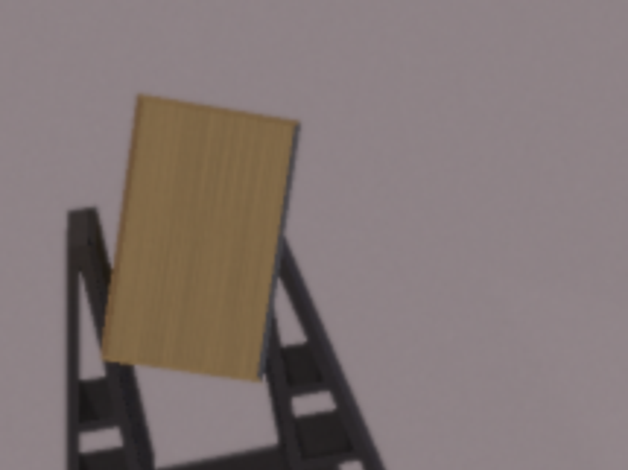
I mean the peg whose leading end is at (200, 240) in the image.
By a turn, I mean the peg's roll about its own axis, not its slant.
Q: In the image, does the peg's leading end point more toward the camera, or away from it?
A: toward
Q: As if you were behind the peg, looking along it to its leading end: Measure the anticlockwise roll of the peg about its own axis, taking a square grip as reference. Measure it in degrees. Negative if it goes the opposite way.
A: 18.5
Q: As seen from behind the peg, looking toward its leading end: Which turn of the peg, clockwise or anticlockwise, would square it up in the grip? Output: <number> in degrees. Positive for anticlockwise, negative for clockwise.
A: -18.5
